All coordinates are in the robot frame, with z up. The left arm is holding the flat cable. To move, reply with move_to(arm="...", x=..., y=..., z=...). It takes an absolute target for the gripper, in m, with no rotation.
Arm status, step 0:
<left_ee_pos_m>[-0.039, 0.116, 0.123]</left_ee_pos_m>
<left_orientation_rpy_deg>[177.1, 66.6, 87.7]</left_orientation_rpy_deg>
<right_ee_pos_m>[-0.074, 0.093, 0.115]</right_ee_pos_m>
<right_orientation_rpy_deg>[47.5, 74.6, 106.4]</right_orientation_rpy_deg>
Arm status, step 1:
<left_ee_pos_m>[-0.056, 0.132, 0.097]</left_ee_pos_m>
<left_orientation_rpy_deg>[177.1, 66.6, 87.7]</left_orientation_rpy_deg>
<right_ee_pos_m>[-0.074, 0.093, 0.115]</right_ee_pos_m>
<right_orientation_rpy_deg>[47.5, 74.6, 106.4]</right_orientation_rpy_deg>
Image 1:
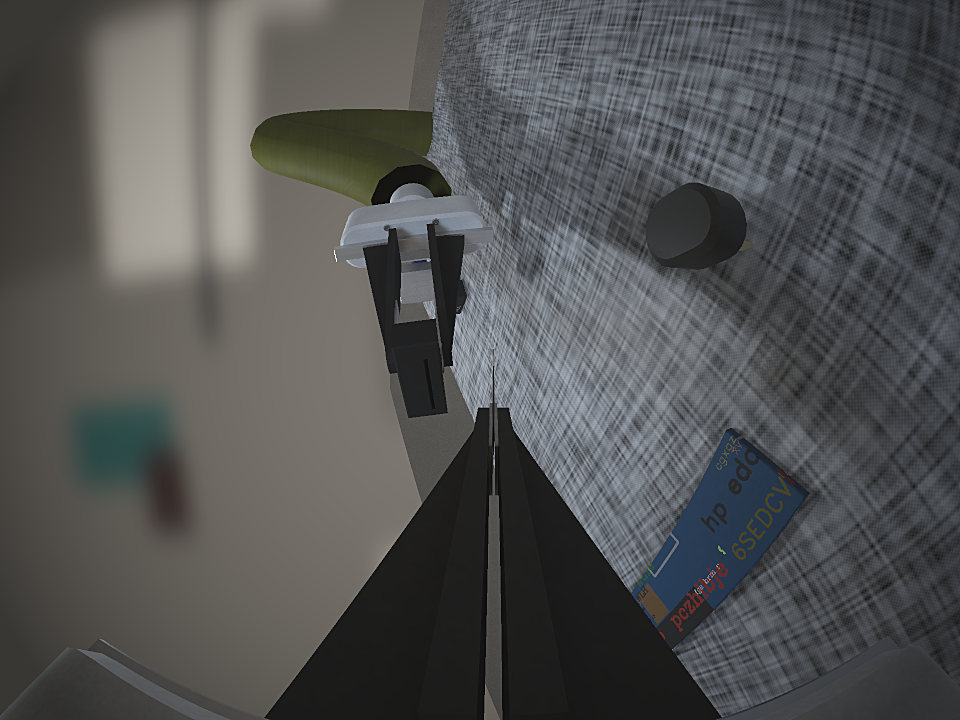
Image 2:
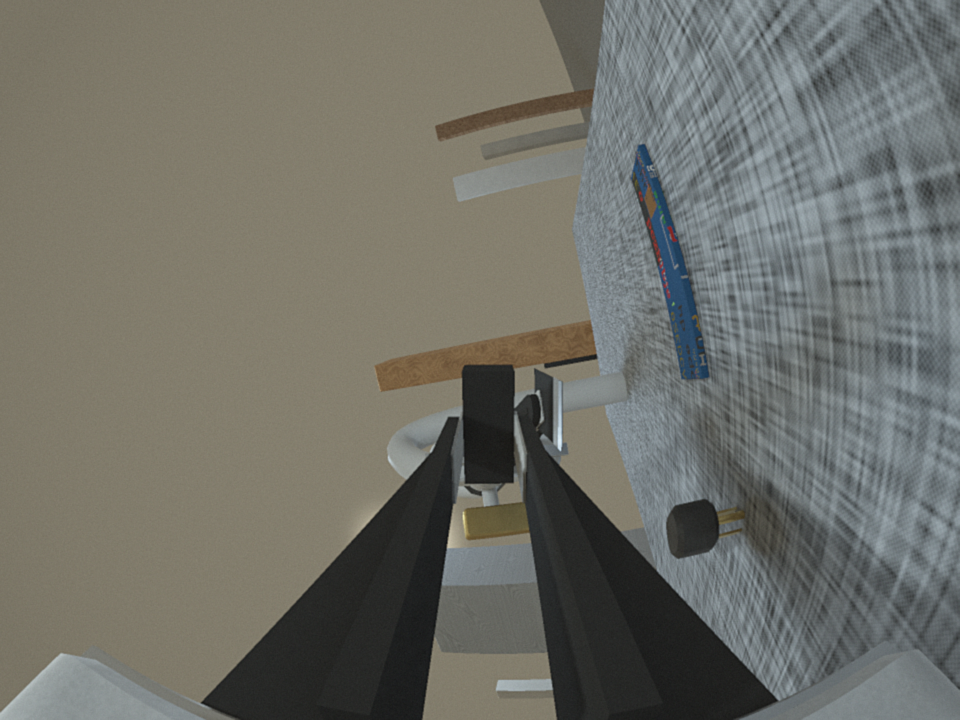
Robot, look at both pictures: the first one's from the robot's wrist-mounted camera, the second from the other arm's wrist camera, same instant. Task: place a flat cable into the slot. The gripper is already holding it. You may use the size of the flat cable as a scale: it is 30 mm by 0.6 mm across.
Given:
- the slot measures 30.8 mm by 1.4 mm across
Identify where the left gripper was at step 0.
[-0.039, 0.116, 0.123]
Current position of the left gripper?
[-0.056, 0.132, 0.097]
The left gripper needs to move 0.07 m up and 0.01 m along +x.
move_to(arm="left", x=-0.046, y=0.132, z=0.167)
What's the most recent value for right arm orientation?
[47.5, 74.6, 106.4]
